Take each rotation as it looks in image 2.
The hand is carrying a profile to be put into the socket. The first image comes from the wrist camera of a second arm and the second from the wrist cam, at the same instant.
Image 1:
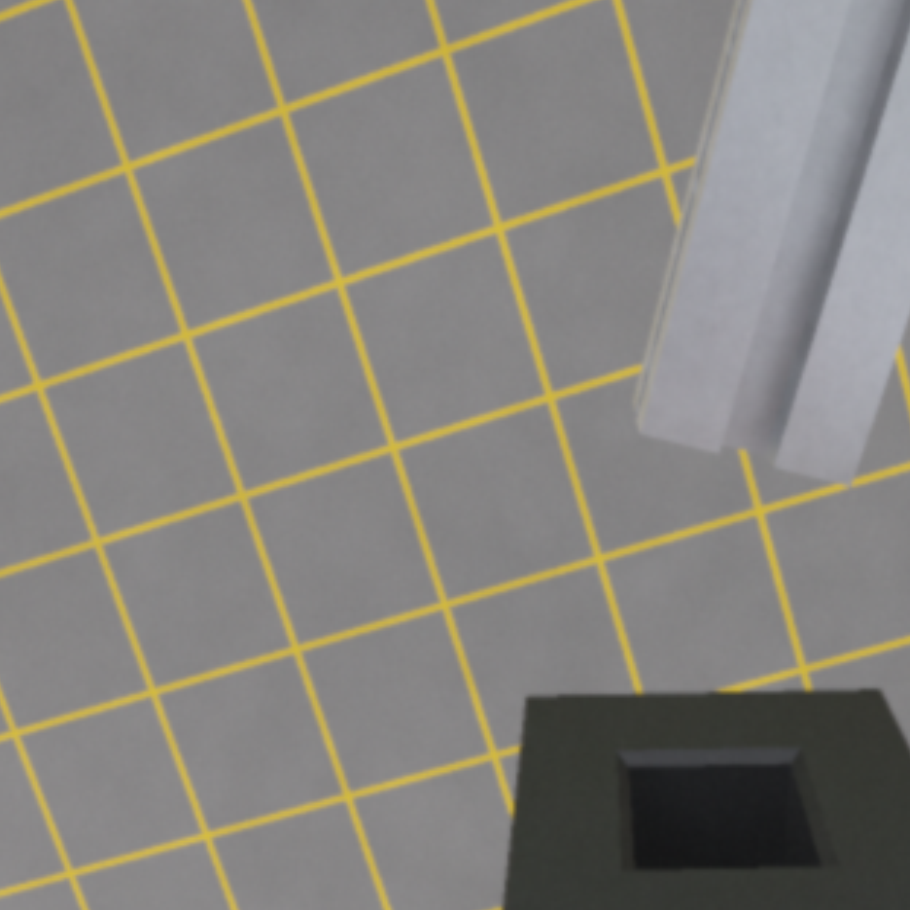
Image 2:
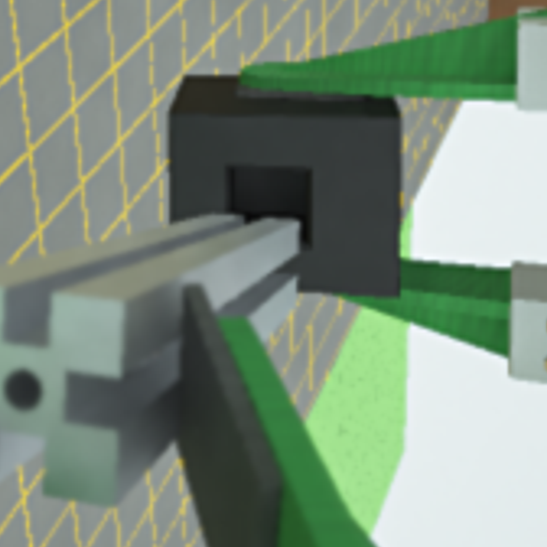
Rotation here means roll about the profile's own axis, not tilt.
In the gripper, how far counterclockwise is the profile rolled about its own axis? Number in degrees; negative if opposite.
-5
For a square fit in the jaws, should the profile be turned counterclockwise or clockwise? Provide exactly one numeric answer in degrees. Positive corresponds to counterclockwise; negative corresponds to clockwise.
5
